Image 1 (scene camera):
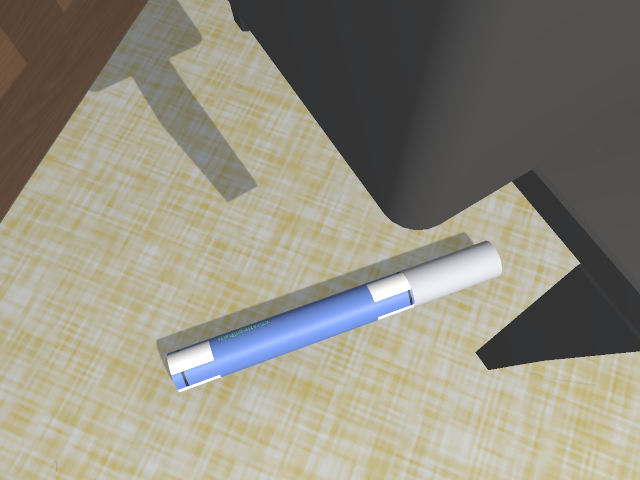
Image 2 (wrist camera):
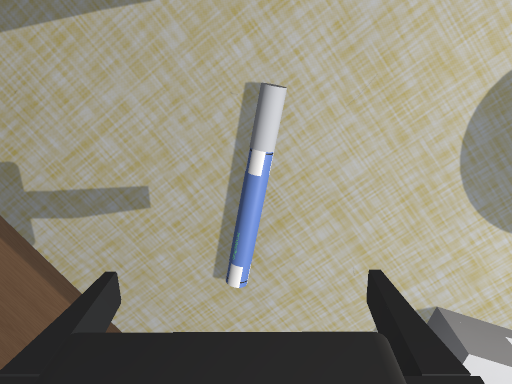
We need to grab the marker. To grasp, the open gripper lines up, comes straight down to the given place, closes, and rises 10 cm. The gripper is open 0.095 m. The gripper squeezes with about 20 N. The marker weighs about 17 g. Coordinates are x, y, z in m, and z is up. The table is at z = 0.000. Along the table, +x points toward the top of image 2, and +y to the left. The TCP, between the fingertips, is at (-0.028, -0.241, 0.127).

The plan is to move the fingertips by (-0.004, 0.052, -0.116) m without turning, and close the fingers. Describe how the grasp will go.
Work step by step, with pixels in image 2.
Open fingertips: (101, 194) and (244, 192)
Their height above the table: 0.012 m
Way in: a finger hits the marker at (249, 202).
Answer: A finger hits the marker on the way in.

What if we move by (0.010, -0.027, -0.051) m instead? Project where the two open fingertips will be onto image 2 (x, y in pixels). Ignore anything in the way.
(206, 214) and (400, 211)
